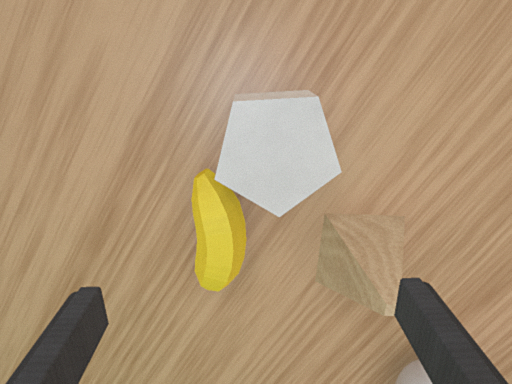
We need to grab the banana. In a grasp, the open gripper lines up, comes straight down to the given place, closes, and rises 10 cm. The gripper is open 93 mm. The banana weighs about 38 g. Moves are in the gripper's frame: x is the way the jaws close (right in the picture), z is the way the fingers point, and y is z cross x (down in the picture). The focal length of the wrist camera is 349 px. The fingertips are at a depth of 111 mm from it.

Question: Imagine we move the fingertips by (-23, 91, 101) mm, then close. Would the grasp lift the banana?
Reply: No.

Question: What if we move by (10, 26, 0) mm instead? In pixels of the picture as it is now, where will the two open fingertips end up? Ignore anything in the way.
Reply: (148, 365) and (414, 357)

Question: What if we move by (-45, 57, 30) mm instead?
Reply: (52, 364) and (257, 357)

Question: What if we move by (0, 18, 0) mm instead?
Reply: (114, 347) and (389, 338)

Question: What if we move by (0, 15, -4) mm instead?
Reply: (109, 351) and (394, 342)
